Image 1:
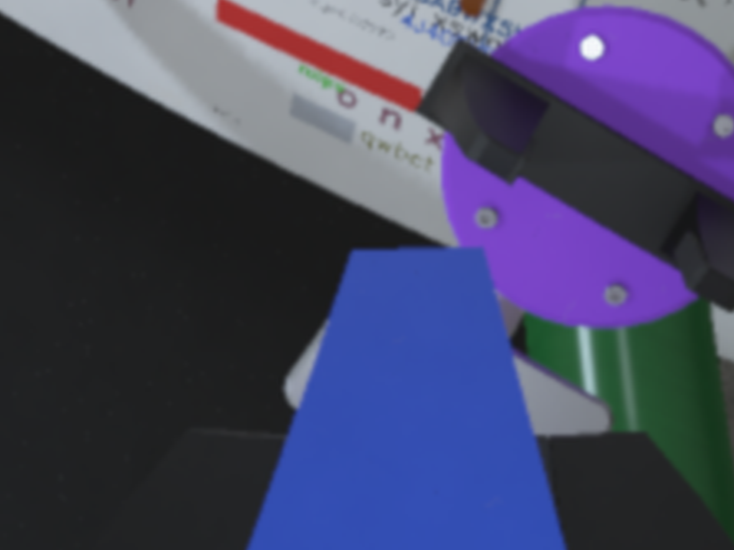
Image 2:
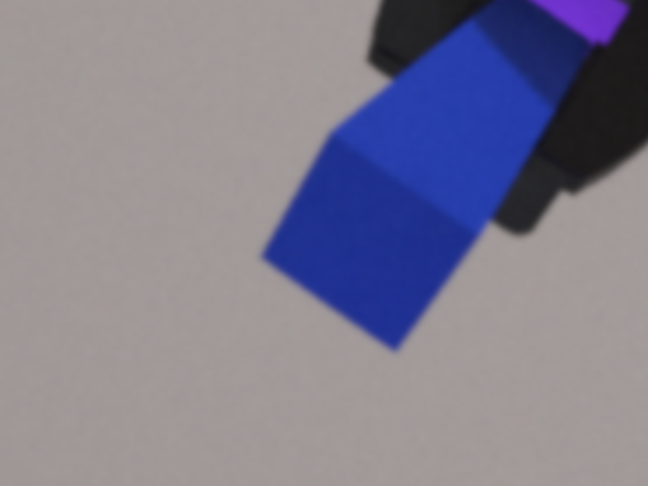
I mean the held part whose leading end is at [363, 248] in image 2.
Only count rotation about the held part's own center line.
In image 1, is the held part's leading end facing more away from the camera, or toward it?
away
